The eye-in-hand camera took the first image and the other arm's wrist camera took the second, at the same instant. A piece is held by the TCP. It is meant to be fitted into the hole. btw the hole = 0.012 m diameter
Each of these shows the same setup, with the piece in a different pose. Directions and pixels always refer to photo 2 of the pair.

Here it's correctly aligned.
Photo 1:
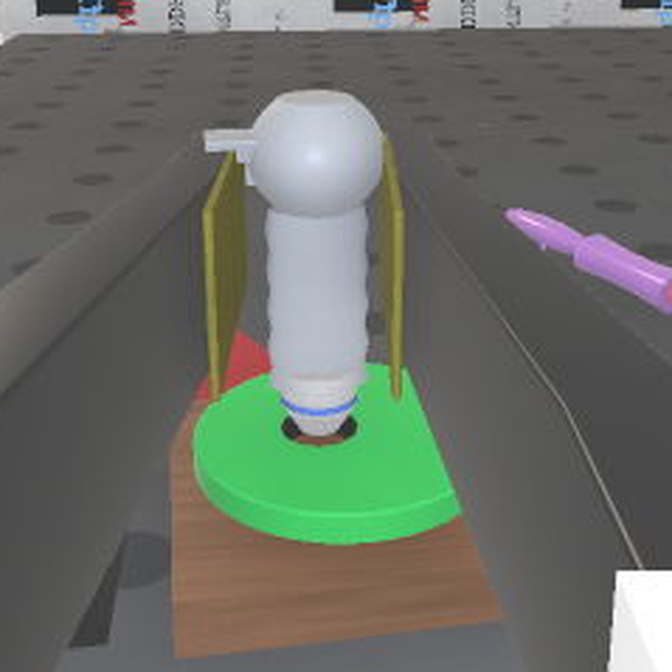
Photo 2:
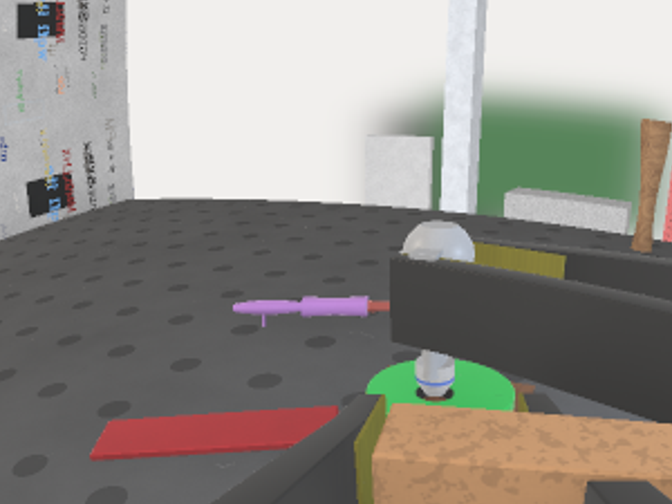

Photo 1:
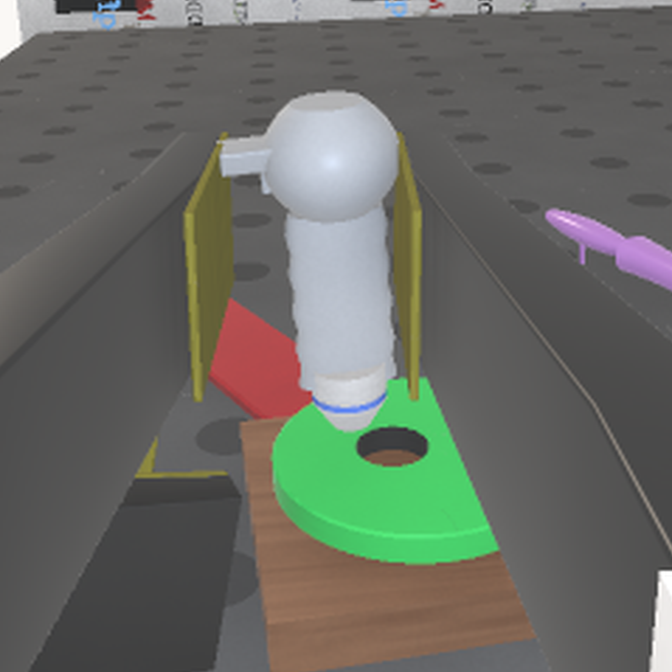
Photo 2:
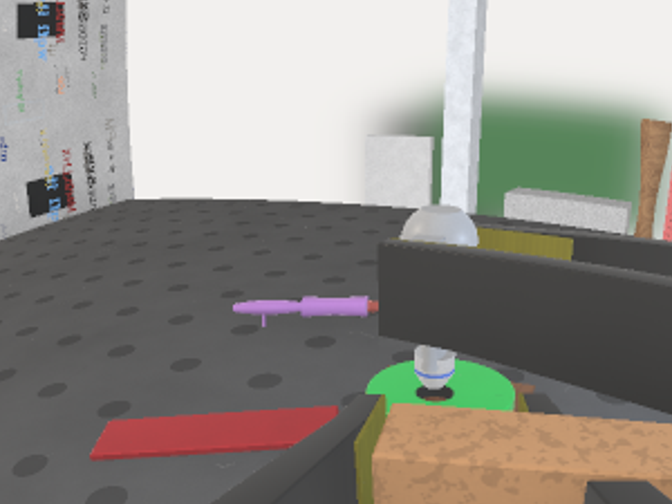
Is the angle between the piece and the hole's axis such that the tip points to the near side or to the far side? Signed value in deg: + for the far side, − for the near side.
3

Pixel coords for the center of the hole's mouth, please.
(434, 392)

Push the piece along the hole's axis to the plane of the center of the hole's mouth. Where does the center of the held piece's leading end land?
(433, 403)

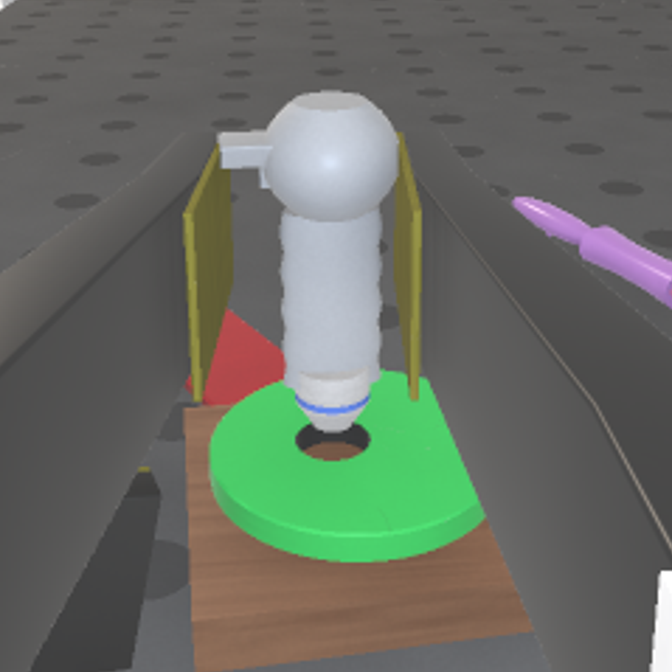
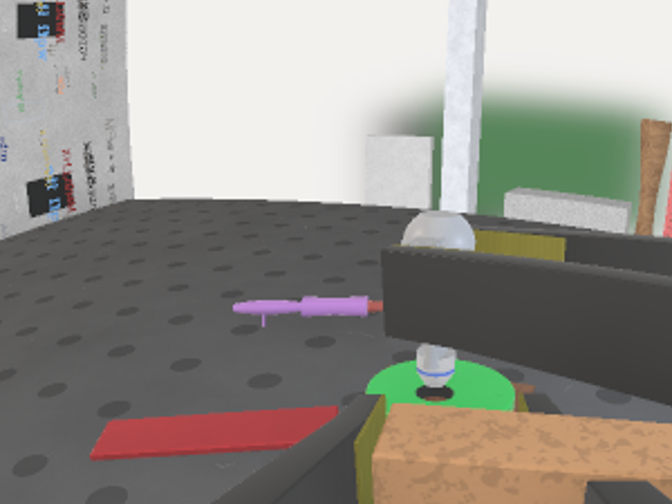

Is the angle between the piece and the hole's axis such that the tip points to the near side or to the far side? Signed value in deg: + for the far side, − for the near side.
0

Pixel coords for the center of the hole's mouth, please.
(434, 392)

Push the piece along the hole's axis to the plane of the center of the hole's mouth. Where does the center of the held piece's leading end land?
(434, 392)

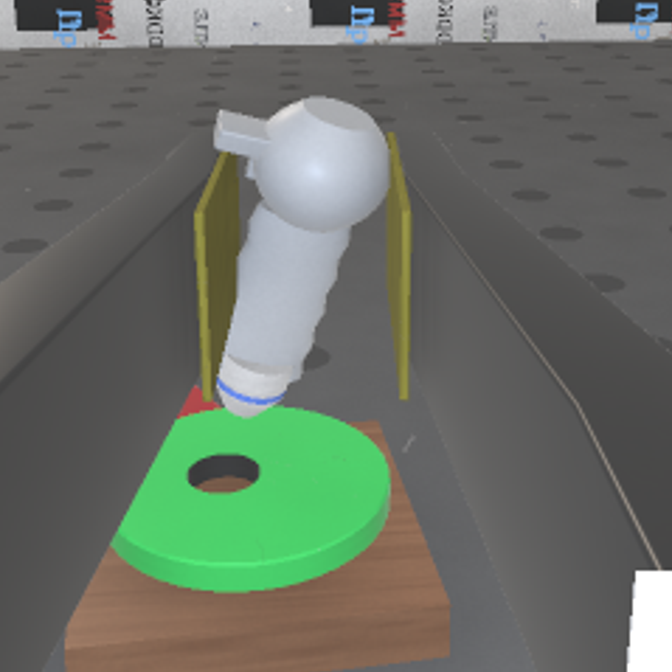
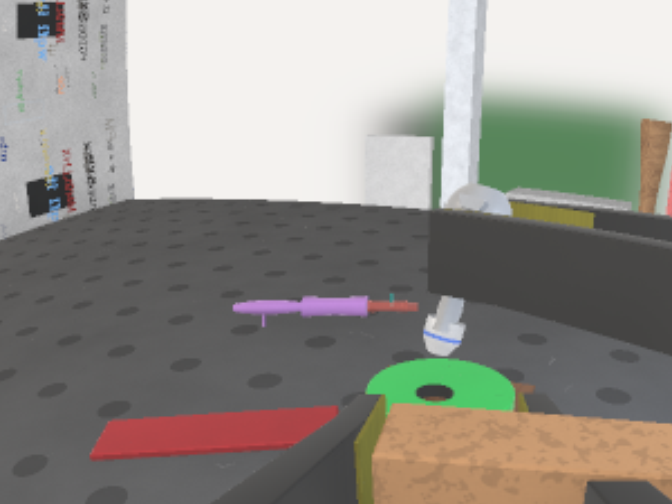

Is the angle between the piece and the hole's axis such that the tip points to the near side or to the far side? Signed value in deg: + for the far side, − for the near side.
-13

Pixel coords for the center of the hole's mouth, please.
(434, 392)

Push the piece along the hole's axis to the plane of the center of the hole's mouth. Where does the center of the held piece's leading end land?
(436, 387)
